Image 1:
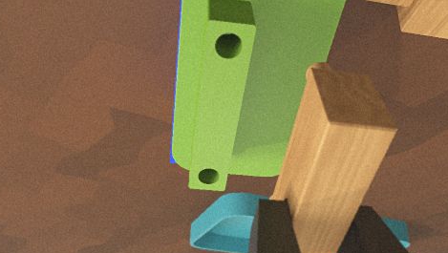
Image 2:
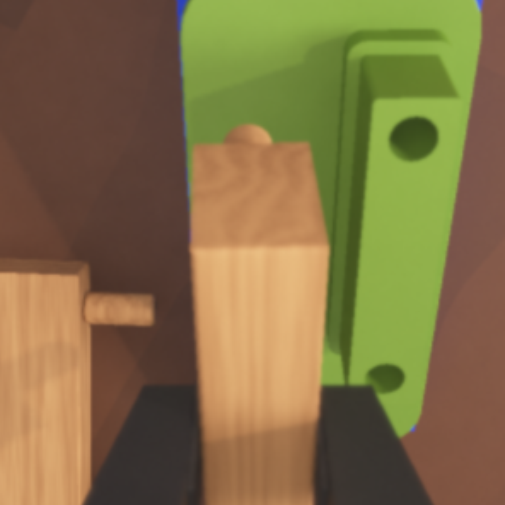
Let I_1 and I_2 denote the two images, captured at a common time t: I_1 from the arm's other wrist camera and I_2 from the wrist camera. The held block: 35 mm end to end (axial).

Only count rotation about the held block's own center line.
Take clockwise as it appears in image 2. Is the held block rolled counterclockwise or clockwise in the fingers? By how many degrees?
0.0 degrees
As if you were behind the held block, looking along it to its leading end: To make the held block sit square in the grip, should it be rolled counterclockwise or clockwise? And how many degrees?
0.0 degrees
